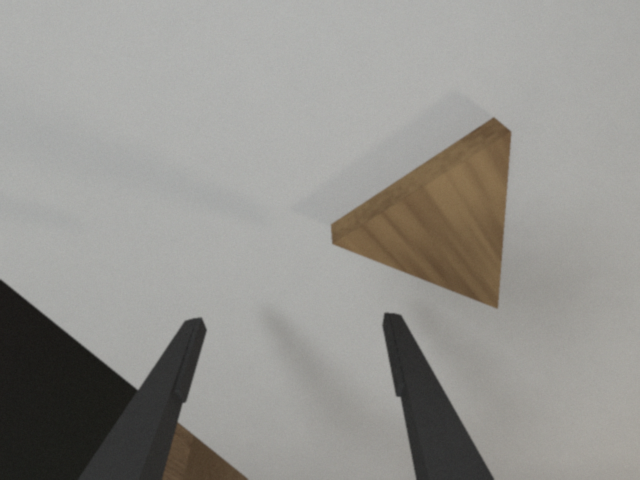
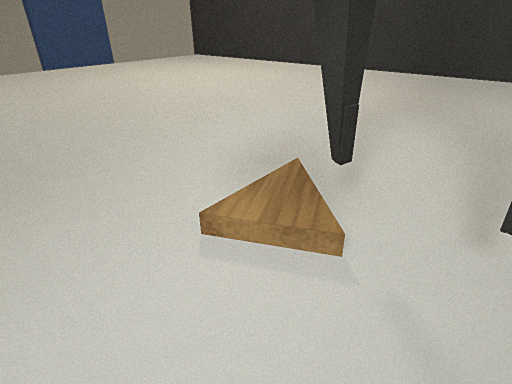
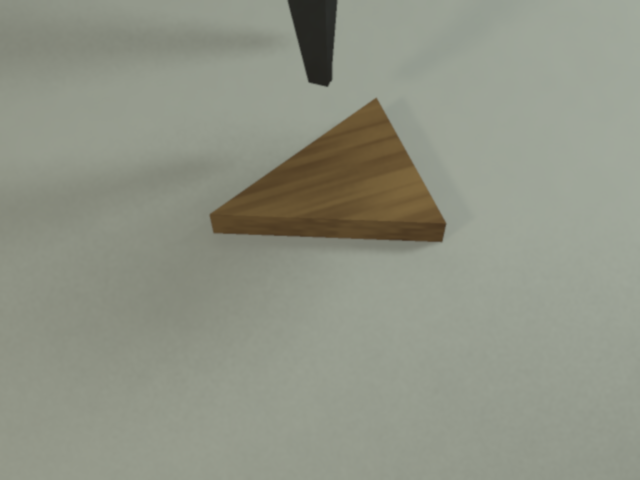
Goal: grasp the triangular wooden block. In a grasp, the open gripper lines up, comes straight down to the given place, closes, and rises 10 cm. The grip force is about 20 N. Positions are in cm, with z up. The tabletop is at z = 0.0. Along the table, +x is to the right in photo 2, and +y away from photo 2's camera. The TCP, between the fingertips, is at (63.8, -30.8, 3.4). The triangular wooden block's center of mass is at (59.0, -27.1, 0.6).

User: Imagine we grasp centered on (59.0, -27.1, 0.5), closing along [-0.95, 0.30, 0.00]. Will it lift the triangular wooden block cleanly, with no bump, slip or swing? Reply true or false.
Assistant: true
